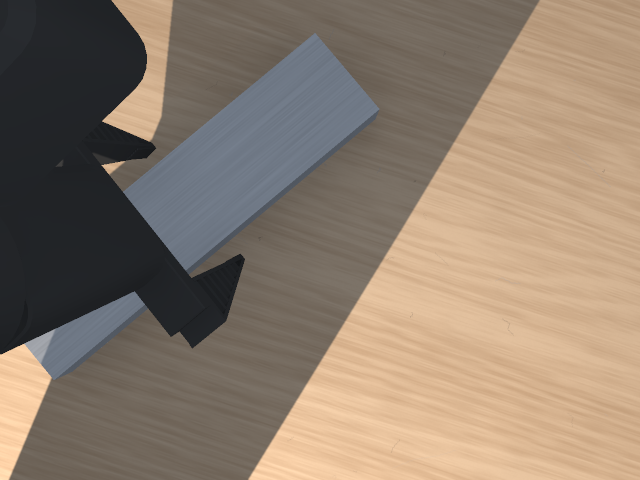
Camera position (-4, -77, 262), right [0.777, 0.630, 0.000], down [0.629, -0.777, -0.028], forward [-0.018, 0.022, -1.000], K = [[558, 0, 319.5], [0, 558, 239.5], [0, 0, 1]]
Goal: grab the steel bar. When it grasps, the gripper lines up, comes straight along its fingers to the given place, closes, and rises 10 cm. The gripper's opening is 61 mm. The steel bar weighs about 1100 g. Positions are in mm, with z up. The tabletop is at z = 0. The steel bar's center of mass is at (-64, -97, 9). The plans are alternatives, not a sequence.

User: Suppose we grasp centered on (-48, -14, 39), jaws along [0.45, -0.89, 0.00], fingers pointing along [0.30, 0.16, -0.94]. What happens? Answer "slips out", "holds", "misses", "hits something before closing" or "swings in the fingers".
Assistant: misses

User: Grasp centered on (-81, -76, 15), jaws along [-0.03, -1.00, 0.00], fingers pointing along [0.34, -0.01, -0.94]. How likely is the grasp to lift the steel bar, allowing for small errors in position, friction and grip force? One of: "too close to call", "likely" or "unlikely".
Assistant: unlikely

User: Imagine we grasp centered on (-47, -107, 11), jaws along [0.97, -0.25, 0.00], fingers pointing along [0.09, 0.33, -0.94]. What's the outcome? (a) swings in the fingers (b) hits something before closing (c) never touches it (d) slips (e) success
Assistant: b

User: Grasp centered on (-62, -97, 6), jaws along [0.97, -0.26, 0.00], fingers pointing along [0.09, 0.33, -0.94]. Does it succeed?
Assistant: Yes

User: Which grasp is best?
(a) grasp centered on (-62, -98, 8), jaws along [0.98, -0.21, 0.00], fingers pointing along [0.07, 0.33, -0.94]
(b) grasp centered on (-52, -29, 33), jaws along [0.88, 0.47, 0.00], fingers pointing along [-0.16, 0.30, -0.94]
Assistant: (a)
